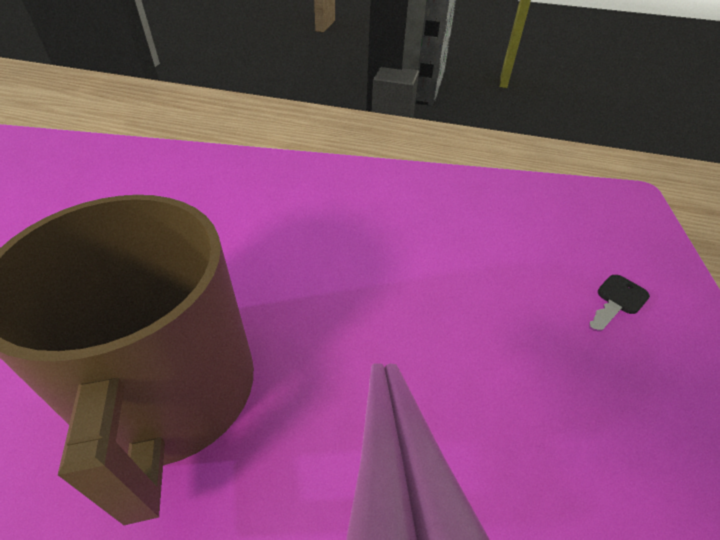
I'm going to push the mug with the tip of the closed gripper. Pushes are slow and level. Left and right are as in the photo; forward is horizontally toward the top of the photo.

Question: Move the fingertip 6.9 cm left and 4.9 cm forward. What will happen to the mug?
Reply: It slides, and turns counterclockwise by about 10° (seen from above).

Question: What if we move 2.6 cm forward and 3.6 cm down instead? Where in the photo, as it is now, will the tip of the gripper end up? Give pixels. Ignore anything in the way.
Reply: [375, 362]

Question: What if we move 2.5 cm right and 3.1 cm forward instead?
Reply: [449, 297]

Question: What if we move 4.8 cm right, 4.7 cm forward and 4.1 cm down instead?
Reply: [479, 331]
